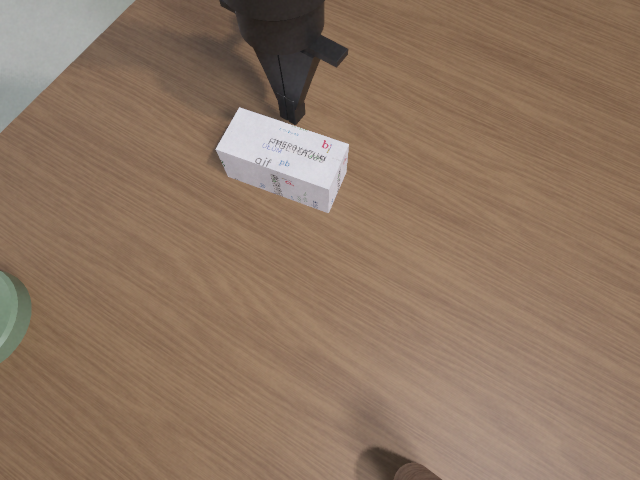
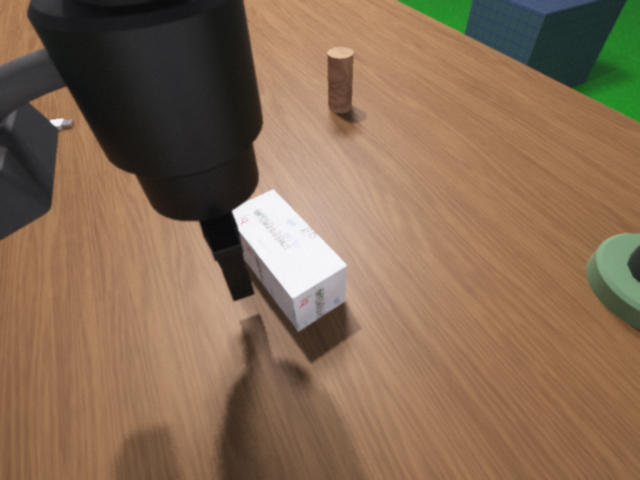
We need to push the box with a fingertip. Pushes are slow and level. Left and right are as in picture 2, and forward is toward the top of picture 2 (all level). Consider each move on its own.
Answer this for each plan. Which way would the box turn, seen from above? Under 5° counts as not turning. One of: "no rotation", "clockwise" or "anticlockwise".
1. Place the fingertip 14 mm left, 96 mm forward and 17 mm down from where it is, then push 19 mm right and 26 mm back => no rotation
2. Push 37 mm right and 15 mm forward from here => anticlockwise
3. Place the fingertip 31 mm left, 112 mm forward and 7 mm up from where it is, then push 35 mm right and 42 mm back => no rotation
